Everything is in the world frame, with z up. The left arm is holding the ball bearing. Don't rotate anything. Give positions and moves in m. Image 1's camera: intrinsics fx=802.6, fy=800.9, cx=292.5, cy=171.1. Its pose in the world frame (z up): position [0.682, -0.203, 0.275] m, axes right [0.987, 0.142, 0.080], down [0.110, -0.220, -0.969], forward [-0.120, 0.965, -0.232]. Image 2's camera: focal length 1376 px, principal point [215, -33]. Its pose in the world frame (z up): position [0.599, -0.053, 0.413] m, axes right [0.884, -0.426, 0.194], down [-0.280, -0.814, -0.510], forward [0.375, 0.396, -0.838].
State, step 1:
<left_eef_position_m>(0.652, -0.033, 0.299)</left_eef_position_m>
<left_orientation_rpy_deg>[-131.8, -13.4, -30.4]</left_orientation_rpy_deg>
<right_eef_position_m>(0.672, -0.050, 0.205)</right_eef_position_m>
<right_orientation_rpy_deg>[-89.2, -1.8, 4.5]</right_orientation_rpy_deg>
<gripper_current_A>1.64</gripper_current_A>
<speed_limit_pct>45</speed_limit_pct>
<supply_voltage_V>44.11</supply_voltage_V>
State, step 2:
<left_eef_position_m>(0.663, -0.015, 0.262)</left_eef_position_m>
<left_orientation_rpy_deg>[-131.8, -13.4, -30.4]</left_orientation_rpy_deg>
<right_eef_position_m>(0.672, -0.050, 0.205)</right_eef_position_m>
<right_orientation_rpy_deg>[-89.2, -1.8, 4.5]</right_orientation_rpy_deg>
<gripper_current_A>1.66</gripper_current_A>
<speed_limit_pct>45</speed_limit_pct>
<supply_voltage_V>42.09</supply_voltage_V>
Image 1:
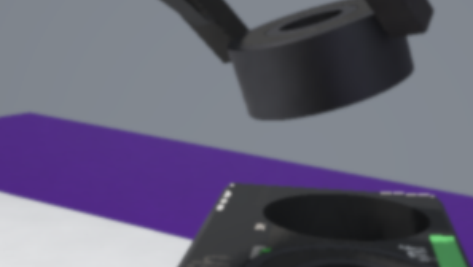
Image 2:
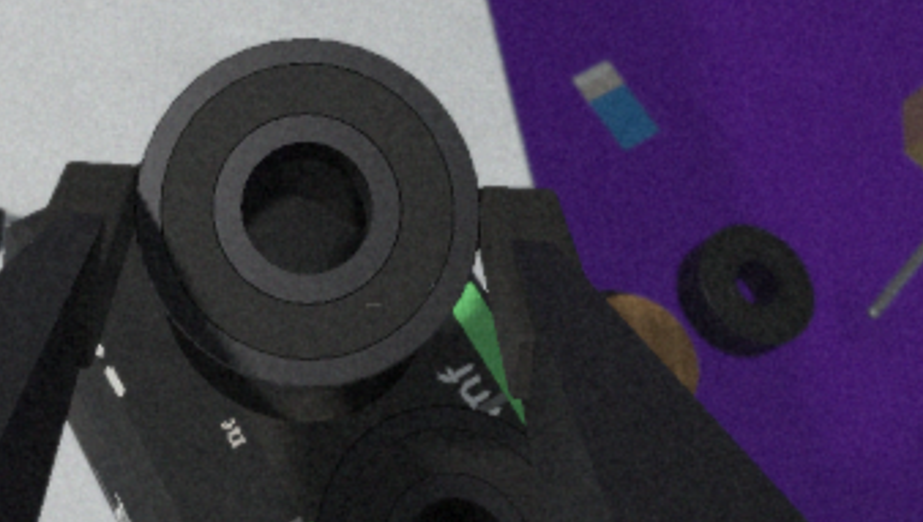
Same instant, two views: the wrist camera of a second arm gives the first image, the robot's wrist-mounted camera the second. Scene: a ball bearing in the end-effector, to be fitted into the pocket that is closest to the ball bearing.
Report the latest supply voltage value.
42.09 V

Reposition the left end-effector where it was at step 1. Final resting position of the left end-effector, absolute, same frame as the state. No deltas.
(0.652, -0.033, 0.299)
